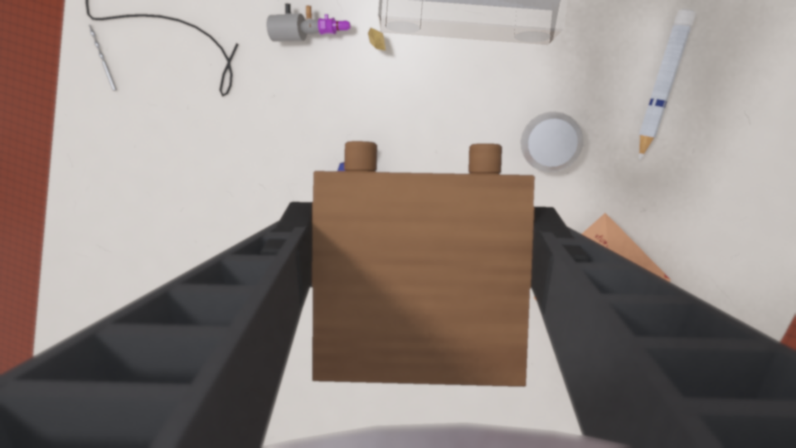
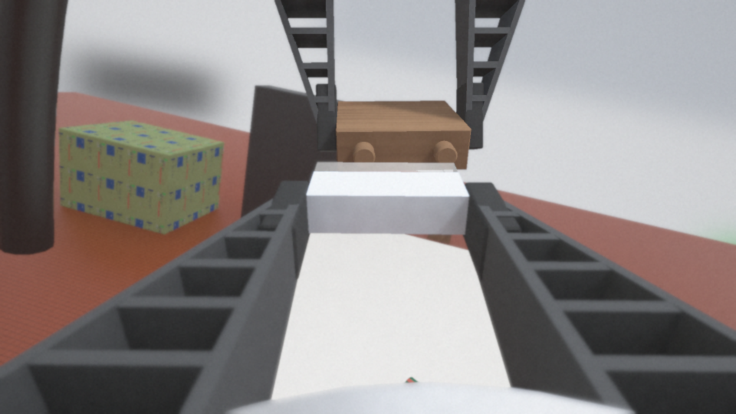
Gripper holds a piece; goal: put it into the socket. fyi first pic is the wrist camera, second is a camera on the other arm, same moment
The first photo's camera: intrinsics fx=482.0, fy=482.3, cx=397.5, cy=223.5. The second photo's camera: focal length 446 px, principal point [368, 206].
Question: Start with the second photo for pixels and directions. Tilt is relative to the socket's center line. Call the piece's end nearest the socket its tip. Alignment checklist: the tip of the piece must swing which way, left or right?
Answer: left
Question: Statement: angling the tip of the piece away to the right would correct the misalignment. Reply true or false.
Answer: false
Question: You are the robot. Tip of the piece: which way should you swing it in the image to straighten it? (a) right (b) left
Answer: b
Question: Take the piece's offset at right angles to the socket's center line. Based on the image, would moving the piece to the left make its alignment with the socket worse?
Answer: No
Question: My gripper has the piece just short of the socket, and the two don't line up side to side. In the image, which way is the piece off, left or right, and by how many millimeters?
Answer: Right, 7.6 mm
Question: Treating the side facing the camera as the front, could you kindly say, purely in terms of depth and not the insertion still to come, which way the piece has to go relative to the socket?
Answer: Toward the front
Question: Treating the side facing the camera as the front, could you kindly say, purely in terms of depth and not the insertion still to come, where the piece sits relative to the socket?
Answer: Behind it
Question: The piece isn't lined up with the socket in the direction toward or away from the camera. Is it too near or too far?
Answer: Too far
